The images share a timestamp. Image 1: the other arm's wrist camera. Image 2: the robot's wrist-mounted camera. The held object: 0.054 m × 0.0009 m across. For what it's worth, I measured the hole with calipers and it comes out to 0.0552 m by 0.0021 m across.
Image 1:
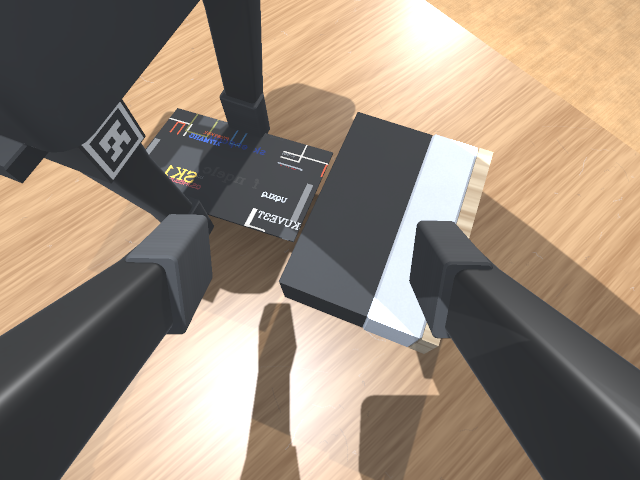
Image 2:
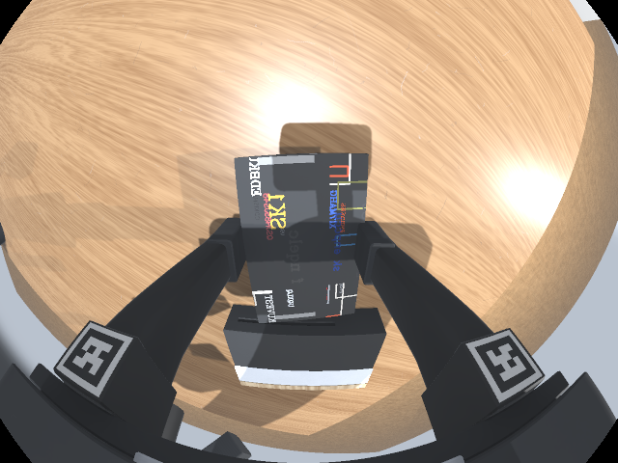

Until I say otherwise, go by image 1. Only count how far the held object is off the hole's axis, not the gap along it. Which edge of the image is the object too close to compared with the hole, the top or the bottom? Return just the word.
top
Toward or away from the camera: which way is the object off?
Away from the camera
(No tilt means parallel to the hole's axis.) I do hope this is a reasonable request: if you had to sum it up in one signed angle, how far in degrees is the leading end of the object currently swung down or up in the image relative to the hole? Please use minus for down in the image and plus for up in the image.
+3°
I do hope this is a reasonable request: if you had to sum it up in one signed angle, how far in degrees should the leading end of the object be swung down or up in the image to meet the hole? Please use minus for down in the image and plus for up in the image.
-3°
